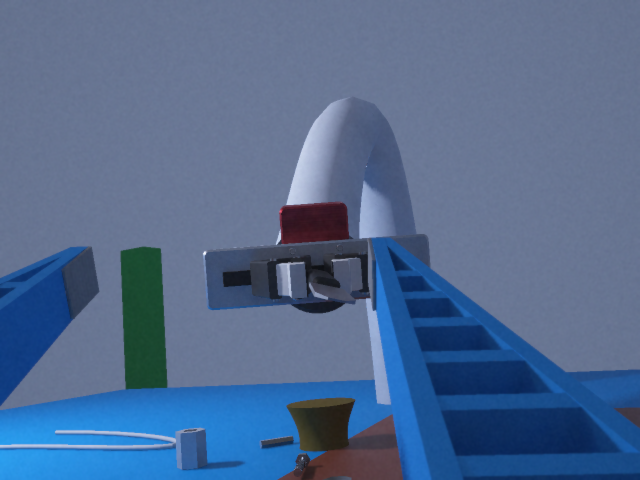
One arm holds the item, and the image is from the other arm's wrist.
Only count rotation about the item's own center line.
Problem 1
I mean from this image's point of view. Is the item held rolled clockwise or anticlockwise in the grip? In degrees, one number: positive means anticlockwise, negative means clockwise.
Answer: -16

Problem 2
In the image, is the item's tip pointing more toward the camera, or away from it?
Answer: toward
